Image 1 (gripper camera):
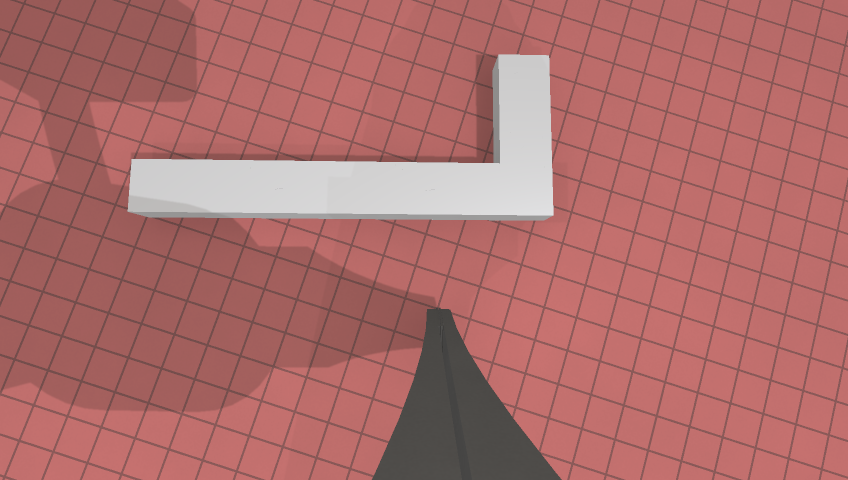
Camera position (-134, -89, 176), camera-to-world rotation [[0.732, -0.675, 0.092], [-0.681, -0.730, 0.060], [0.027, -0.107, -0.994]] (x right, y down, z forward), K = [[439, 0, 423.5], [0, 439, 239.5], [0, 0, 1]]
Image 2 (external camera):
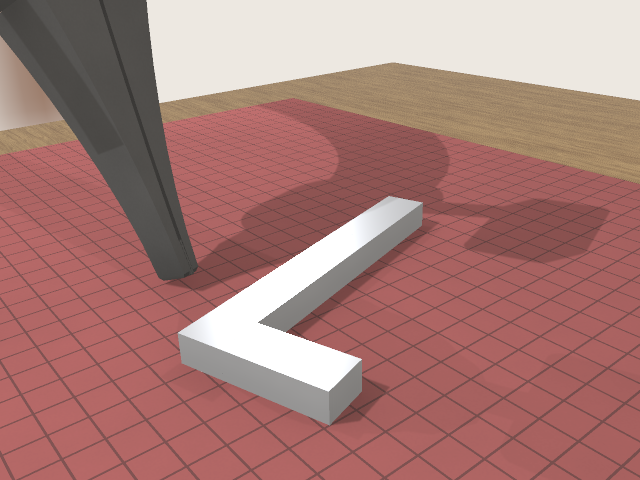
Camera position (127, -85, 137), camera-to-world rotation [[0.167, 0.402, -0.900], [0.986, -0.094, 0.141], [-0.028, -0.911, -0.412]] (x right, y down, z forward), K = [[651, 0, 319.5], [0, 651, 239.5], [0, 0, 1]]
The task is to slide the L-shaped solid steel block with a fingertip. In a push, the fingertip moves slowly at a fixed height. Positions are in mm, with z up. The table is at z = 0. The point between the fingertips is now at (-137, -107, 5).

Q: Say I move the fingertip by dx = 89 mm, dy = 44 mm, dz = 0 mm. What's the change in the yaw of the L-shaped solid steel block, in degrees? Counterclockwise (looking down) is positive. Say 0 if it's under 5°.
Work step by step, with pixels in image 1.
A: The push goes from (437, 328) to (523, 99).
In image 1, it goes mostly up.
The center of mass is at (385, 174).
The push's line passes right of the center of mass.
Pushing up, right of the center of mass, turns it counterclockwise.
Answer: 31
